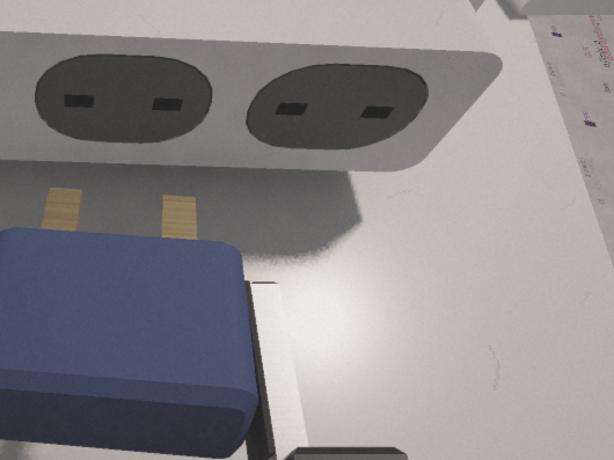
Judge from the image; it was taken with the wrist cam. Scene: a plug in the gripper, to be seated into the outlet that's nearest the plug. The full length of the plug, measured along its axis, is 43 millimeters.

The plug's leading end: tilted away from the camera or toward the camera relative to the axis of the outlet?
away

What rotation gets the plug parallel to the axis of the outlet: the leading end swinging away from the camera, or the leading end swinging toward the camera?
toward

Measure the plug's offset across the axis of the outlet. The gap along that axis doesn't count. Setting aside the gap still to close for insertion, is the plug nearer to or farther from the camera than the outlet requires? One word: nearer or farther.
nearer

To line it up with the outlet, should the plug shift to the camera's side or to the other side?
the other side

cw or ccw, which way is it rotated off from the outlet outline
ccw

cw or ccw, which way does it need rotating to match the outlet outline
cw

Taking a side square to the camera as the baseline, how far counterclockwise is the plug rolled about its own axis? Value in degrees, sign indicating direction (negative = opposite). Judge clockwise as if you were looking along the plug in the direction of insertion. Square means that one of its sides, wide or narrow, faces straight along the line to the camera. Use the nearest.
2.0

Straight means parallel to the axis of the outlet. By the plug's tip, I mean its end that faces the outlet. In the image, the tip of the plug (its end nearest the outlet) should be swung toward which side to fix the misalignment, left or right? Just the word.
left

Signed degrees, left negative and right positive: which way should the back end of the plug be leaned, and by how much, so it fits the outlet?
+4.2°

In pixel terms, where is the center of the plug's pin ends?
[122, 197]

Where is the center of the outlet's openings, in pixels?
[123, 102]

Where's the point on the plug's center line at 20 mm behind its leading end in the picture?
[114, 284]

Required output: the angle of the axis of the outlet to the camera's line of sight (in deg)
52.0°

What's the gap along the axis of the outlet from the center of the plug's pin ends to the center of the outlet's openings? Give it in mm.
33.6 mm

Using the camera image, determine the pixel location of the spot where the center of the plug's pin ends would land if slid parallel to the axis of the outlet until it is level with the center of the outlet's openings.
[120, 68]

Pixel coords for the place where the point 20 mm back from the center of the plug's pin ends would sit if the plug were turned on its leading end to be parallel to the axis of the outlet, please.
[123, 297]
